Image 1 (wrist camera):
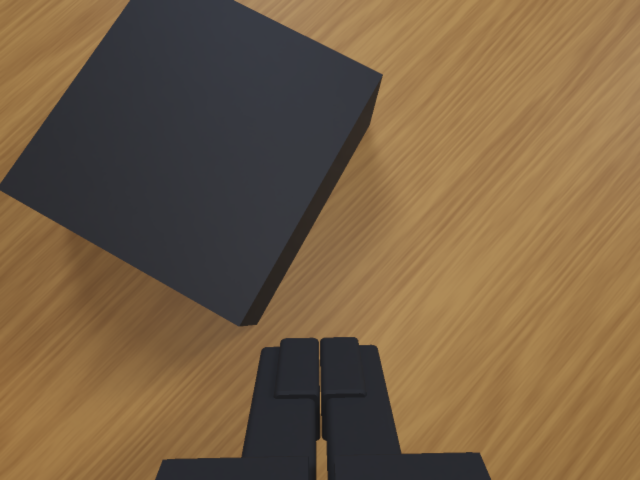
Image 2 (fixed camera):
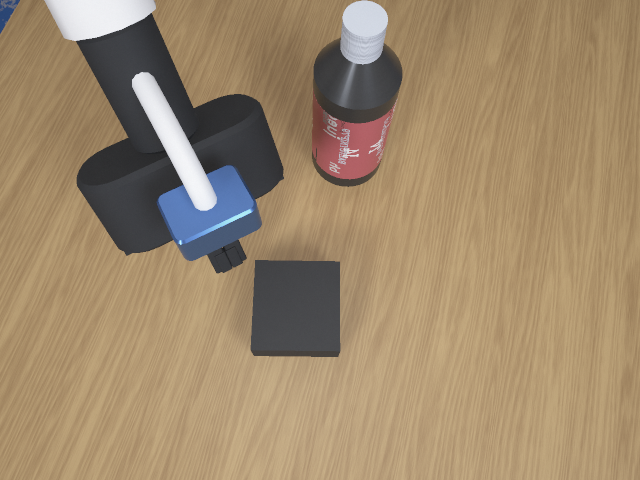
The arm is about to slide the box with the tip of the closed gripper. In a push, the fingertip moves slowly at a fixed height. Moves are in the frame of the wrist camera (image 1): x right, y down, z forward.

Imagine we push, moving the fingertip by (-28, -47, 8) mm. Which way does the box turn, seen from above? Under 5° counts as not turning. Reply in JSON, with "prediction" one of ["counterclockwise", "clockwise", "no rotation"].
{"prediction": "clockwise"}

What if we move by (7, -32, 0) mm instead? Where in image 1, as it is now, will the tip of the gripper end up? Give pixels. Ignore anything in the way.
(350, 221)

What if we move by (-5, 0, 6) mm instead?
(297, 352)

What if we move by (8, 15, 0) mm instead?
(353, 422)

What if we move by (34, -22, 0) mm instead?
(465, 265)

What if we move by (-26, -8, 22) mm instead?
(226, 308)

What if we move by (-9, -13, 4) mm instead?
(282, 302)
